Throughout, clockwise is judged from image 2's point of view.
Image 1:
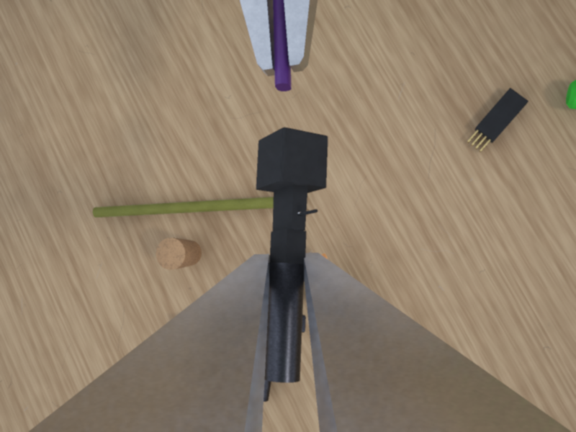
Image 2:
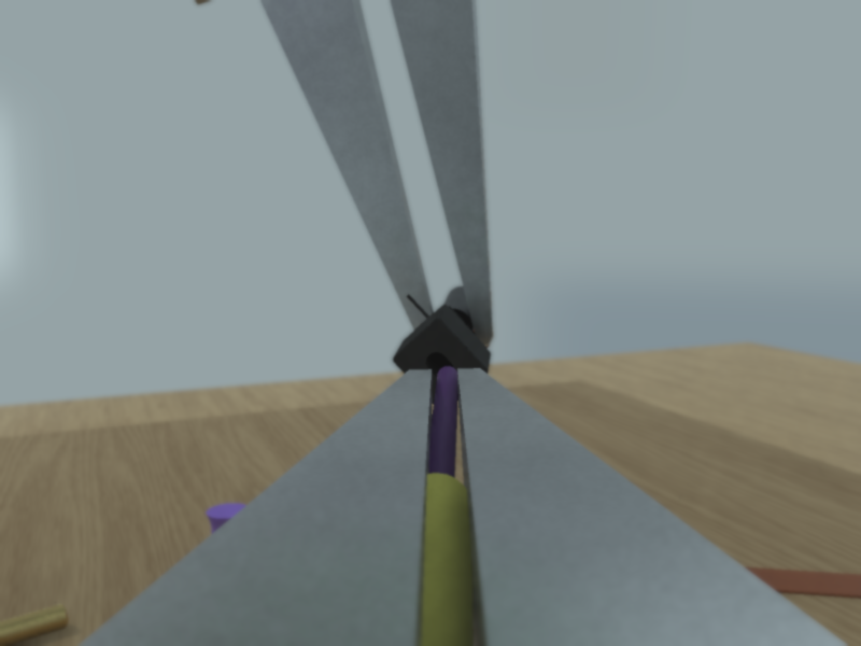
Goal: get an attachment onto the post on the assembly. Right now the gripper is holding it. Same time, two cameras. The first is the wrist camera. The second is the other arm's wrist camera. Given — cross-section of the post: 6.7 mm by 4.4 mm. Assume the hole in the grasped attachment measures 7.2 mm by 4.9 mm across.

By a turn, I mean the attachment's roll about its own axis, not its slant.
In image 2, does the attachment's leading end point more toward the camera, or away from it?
toward
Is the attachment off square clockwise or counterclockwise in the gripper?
counterclockwise
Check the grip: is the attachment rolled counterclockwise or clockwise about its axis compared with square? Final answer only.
counterclockwise
